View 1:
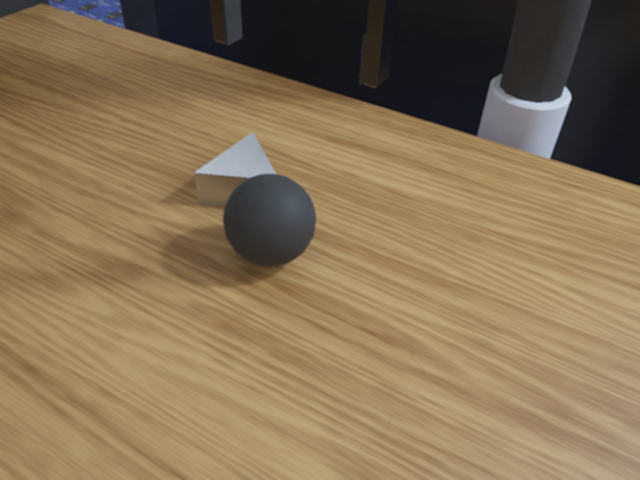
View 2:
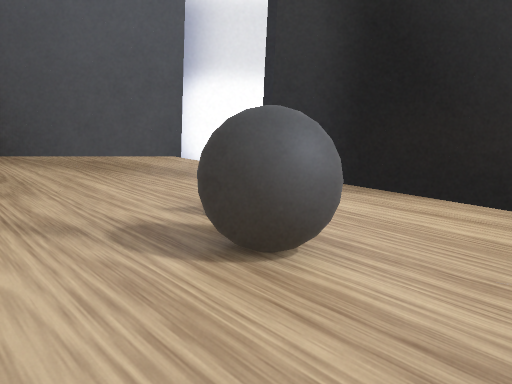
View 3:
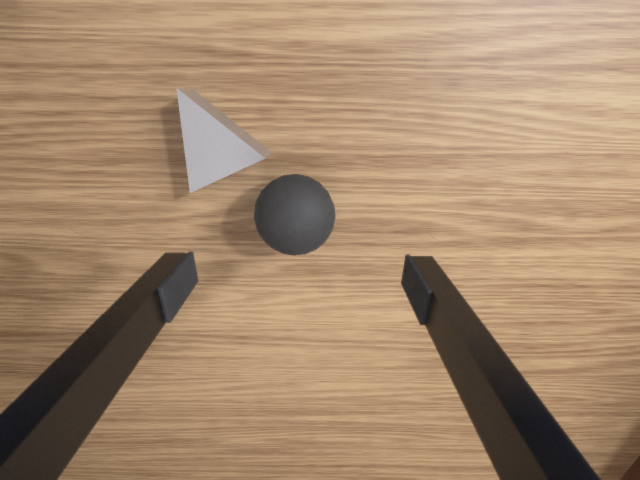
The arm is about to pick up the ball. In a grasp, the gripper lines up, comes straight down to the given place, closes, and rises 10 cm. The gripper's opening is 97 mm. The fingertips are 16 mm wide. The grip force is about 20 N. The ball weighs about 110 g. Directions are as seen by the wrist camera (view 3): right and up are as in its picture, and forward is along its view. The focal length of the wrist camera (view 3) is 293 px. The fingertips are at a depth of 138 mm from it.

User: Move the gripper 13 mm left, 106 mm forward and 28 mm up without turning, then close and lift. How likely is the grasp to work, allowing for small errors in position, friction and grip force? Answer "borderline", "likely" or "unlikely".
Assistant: borderline

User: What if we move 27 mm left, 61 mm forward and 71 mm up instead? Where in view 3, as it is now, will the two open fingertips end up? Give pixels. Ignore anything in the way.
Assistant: [194, 153] and [337, 155]

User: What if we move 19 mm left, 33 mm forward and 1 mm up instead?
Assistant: [188, 259] and [355, 261]

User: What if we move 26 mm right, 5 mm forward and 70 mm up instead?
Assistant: [255, 121] and [453, 125]

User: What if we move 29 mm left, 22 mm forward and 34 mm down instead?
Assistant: [160, 325] and [338, 326]
